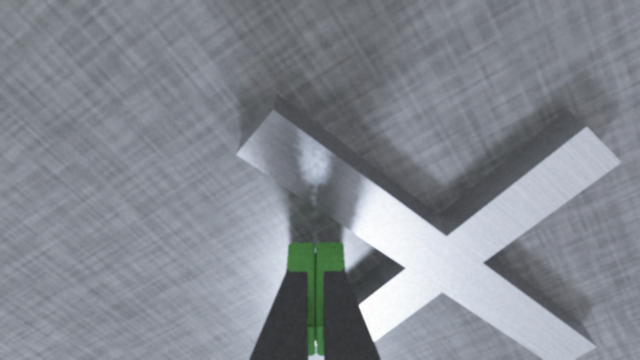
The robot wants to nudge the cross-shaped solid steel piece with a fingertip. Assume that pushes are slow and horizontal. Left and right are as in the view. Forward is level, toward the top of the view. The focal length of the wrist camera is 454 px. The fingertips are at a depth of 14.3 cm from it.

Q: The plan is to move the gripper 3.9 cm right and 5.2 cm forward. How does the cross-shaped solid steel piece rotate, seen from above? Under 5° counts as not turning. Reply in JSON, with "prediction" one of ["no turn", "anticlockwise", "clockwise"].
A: {"prediction": "clockwise"}

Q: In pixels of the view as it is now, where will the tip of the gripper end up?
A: (471, 101)
